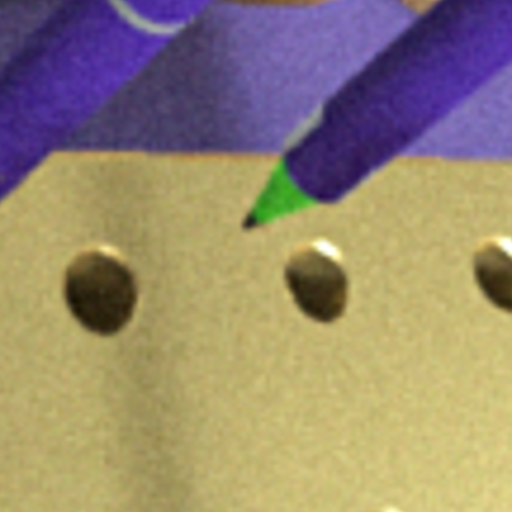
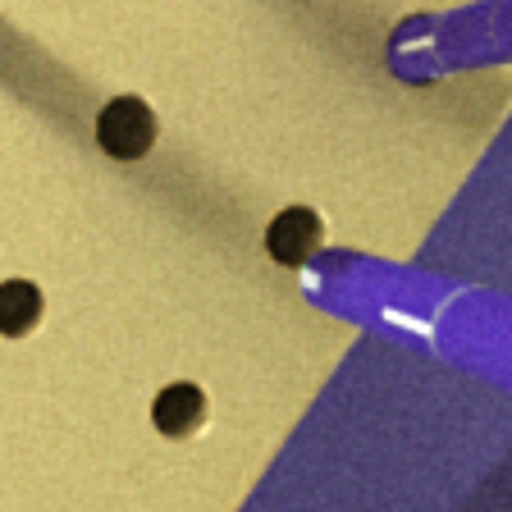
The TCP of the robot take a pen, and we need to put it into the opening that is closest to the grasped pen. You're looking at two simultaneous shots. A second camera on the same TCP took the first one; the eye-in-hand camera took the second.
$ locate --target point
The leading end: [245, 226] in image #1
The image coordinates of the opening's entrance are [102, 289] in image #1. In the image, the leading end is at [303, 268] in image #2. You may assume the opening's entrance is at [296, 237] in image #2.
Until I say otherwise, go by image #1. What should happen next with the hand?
Tilt the pen's tail end 2° toward the bottom of the picture and 2° to the near side, pivoting on its leading end. Shift the pen 3.7 mm toward the top of the picture and 3.0 mm to the near side. Then guide it straight in.
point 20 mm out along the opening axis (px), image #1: [197, 212]
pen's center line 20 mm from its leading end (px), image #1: [360, 127]
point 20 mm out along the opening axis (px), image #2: [334, 243]
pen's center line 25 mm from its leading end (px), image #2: [366, 290]
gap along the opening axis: 20.9 mm
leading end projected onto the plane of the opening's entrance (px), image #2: [267, 259]
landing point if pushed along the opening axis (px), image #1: [142, 305]
